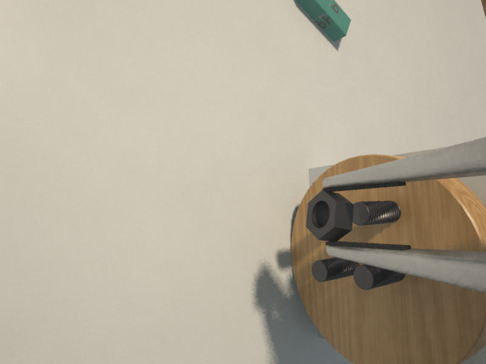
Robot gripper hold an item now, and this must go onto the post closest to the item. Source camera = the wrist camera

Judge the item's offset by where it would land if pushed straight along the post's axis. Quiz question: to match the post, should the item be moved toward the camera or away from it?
Away from it
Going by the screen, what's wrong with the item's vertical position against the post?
It's low
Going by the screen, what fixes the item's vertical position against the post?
Bring it higher
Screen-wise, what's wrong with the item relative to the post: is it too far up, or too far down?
It's too far down on the screen.
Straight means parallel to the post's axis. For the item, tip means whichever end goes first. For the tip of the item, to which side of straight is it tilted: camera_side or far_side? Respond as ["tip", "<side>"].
["tip", "camera_side"]
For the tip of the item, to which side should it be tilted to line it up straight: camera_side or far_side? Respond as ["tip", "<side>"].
["tip", "far_side"]
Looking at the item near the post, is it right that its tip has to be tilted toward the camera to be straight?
No
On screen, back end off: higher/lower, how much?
Higher, 11°
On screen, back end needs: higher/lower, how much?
Lower, 11°
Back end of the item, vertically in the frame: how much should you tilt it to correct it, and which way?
11°, down
